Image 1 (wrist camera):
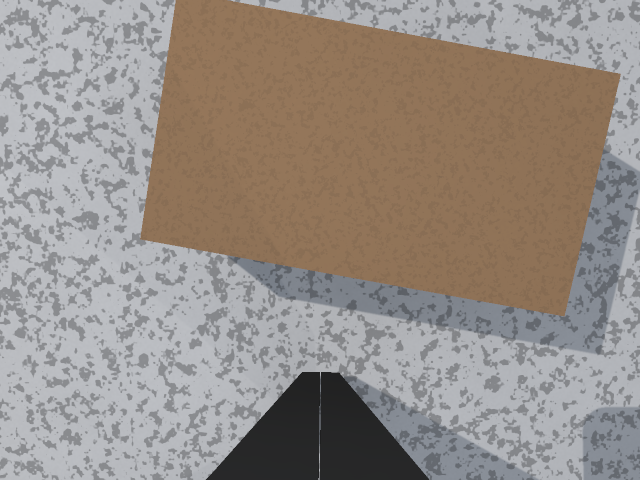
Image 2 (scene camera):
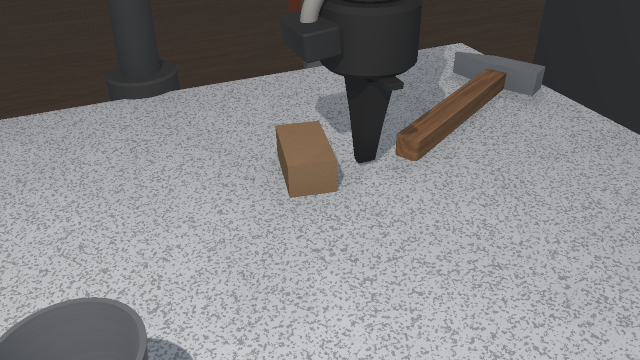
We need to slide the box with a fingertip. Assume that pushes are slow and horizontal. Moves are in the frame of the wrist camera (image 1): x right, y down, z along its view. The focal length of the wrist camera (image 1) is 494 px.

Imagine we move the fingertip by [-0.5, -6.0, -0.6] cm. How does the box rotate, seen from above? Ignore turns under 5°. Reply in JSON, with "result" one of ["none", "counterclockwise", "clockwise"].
{"result": "clockwise"}

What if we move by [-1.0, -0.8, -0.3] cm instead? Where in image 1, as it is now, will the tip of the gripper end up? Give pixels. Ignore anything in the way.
[276, 374]

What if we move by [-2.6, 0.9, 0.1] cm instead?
[216, 441]

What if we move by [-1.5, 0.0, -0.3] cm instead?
[256, 409]

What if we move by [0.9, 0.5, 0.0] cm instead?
[356, 423]
